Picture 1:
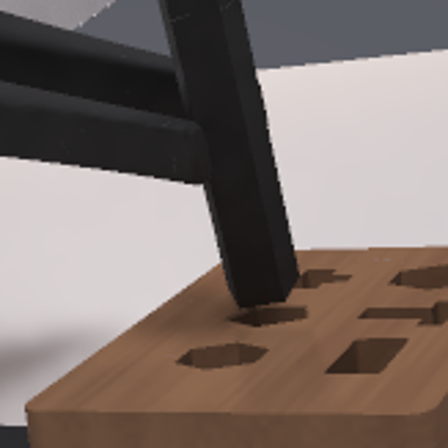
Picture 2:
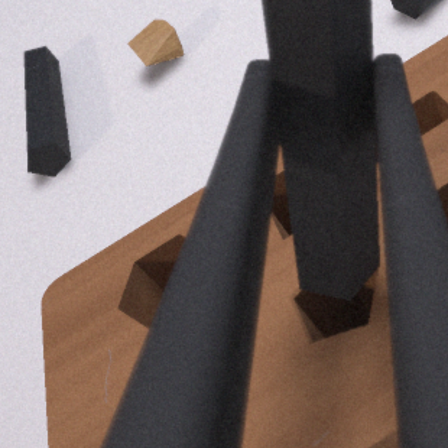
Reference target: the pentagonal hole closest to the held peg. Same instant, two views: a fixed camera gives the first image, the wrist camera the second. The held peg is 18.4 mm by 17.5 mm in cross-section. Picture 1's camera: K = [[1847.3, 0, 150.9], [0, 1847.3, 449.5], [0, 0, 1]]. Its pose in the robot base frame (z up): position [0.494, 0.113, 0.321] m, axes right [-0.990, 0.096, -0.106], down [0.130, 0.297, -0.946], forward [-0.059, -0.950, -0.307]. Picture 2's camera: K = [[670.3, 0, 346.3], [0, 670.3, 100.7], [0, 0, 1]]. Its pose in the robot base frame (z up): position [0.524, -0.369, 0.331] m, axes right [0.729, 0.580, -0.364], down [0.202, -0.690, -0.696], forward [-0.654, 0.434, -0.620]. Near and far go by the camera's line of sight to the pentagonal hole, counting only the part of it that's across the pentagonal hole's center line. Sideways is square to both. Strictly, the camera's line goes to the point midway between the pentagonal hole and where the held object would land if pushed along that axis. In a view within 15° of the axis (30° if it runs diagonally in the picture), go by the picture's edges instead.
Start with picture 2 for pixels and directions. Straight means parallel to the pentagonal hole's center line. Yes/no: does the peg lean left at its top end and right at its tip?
no
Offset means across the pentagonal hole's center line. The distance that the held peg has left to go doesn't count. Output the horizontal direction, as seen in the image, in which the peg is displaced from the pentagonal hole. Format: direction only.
right
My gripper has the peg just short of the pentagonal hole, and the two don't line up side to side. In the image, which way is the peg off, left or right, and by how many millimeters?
Right, 3.8 mm
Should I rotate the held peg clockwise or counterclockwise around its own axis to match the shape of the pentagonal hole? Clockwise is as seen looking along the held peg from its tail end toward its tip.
Counterclockwise
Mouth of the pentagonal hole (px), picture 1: (270, 314)
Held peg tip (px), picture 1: (263, 288)
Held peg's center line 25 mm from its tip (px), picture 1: (243, 201)
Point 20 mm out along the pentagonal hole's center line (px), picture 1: (263, 236)
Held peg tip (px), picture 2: (336, 267)
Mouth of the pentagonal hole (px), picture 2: (335, 295)
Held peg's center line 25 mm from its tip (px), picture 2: (328, 180)
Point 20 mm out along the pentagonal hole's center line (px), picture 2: (299, 246)
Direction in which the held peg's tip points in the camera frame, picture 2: [0.05, 0.83, 0.55]
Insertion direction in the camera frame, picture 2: [0.36, 0.70, 0.62]
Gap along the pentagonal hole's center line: 7.8 mm
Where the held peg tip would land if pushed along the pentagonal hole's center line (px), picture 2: (349, 286)
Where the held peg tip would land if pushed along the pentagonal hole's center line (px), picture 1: (266, 318)
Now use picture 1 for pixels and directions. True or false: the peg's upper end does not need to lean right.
false
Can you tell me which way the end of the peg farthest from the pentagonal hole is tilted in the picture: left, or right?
Left
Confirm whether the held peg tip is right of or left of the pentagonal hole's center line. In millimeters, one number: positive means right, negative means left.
-1.1
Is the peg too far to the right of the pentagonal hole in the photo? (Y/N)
N
